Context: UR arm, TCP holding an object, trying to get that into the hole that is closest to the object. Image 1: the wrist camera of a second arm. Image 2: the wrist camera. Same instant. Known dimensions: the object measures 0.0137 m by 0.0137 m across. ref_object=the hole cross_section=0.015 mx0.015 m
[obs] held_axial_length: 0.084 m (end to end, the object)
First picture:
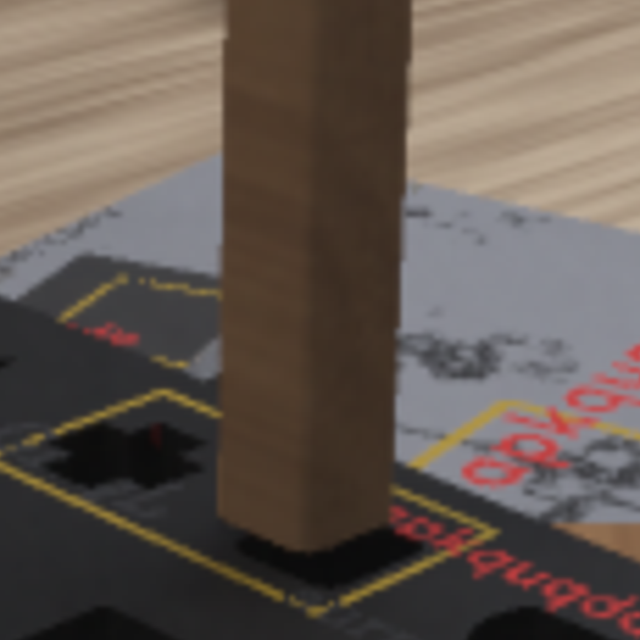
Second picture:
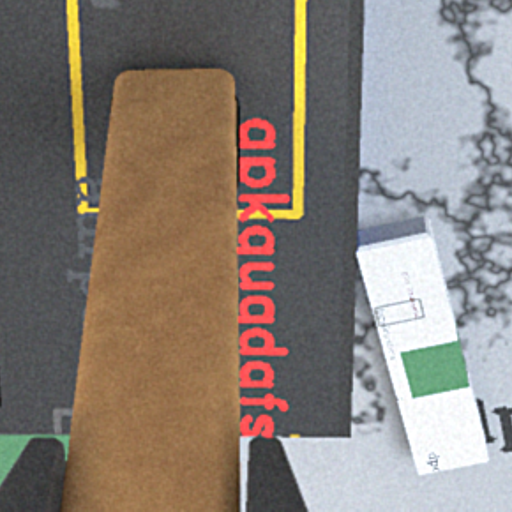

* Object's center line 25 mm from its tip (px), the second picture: (169, 239)
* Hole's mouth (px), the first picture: (329, 545)

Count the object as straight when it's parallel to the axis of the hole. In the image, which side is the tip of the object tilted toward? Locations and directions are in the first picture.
Left

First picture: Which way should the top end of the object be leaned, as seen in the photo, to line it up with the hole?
Left

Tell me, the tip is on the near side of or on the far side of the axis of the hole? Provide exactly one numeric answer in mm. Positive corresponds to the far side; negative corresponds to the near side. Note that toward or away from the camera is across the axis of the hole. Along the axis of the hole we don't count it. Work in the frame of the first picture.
2.9

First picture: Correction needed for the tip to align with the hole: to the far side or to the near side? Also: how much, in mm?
2.9 mm to the near side
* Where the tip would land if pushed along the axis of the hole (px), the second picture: (177, 114)
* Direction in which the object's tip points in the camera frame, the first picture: [-0.08, 0.89, 0.44]
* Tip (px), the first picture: (304, 519)
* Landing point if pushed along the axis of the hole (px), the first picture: (304, 533)
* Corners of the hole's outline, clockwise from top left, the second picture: (109, 85), (239, 86), (240, 198), (114, 197)
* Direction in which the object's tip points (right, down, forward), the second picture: [-0.04, -0.44, 0.90]
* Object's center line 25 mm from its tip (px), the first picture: (311, 289)

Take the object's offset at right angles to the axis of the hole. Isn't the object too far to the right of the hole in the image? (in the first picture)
No

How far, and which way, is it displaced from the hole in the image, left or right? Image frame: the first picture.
2.5 mm left
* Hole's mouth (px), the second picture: (175, 142)

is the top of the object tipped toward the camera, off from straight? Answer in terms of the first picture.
no

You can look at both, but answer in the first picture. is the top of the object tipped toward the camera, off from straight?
no
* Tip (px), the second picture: (176, 121)
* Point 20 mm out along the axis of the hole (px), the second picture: (163, 235)
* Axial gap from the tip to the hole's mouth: 1.6 mm
